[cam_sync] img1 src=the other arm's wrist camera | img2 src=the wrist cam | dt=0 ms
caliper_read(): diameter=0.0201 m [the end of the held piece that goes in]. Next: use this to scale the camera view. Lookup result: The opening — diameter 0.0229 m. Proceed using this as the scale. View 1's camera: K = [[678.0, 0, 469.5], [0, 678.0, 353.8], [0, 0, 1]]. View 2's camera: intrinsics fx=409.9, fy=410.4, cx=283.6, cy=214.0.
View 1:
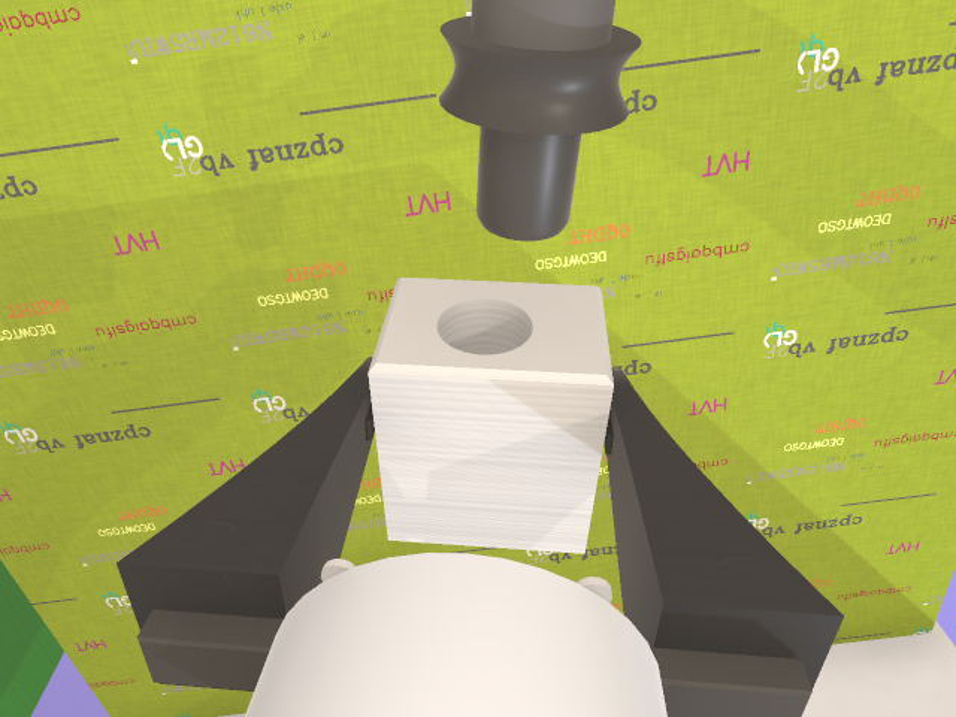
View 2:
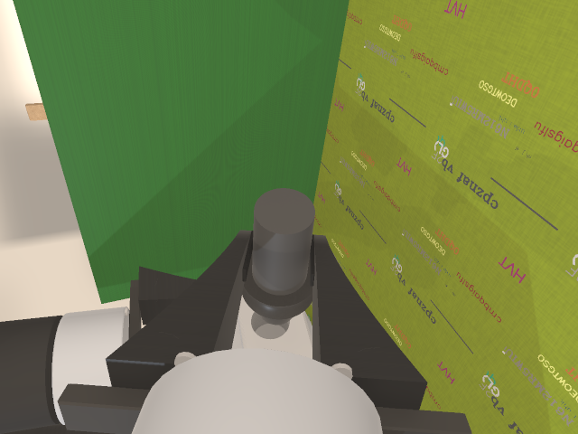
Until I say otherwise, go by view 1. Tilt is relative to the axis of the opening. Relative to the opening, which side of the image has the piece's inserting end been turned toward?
Left
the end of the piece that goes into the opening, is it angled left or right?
left
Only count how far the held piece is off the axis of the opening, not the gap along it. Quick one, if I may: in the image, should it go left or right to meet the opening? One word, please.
left
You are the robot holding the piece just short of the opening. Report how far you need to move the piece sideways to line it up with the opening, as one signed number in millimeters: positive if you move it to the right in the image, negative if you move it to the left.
-7.6 mm
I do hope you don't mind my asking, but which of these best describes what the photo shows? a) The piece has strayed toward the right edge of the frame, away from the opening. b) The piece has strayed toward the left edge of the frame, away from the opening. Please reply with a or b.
a
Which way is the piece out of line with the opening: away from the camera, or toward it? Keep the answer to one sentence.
It is out of line away from the camera.
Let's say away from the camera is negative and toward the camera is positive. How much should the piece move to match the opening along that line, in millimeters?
+1.7 mm
